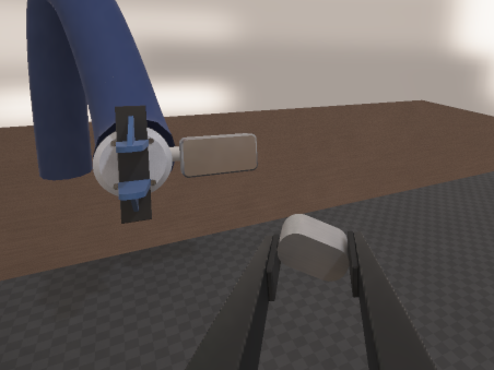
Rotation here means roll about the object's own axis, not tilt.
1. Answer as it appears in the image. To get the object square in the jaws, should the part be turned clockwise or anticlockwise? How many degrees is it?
26° anticlockwise
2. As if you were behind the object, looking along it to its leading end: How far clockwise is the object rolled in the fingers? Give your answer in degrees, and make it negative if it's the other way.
26
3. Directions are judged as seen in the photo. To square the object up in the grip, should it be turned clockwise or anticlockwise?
Anticlockwise
